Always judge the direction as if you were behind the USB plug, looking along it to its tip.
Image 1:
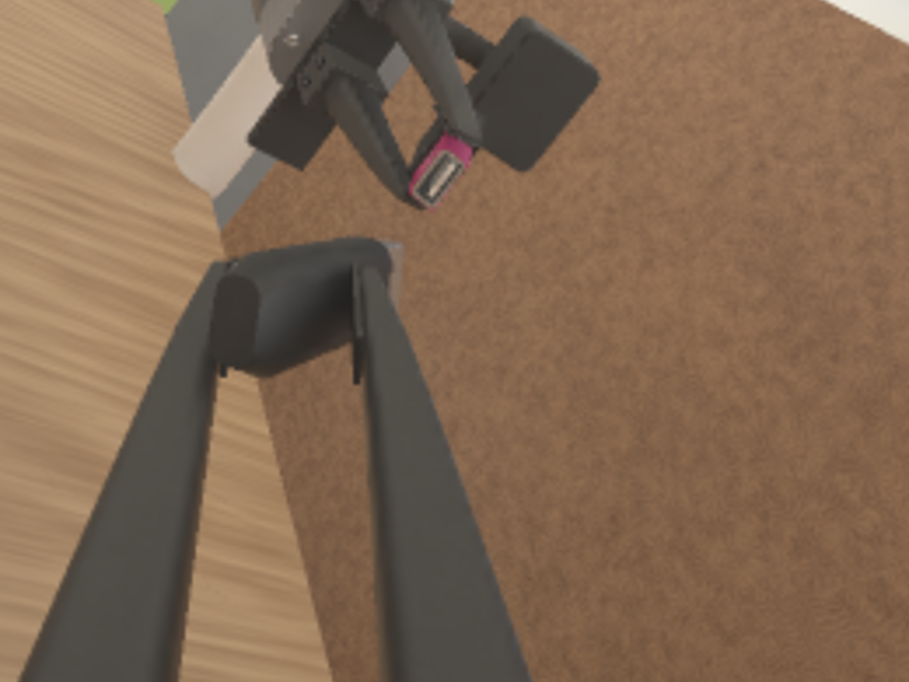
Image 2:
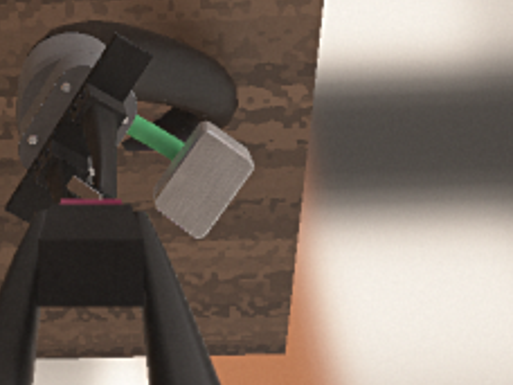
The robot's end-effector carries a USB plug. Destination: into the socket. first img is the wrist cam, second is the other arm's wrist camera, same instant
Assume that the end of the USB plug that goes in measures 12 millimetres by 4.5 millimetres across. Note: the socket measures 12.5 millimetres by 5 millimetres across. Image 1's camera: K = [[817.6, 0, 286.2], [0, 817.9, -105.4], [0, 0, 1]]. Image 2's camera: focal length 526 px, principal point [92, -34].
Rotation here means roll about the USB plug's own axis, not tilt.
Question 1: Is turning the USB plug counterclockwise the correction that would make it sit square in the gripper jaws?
Yes
